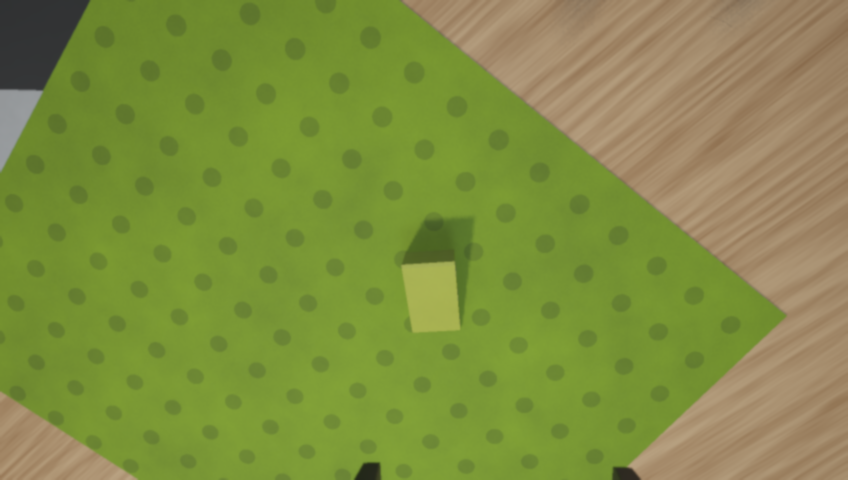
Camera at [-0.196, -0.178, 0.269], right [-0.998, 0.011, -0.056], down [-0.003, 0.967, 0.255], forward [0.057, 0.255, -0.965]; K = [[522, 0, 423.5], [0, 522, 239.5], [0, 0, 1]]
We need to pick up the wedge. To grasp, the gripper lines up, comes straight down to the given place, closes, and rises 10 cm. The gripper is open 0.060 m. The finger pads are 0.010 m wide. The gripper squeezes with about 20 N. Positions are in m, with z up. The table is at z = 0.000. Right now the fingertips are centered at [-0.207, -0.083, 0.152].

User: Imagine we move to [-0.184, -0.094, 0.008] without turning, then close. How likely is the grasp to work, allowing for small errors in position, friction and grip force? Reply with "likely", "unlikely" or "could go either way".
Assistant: likely

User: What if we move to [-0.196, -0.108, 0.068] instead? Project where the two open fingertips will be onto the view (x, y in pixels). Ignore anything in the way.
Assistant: [380, 280] and [528, 280]
